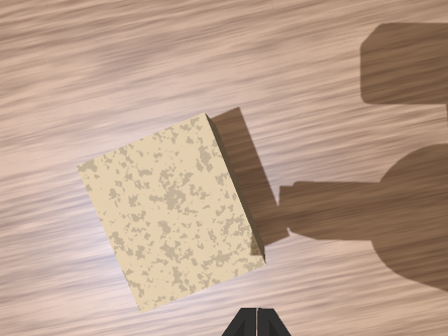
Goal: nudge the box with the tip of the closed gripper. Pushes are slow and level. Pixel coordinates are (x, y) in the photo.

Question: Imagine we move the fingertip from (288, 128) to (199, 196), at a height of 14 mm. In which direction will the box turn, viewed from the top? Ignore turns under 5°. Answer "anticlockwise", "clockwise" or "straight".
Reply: straight
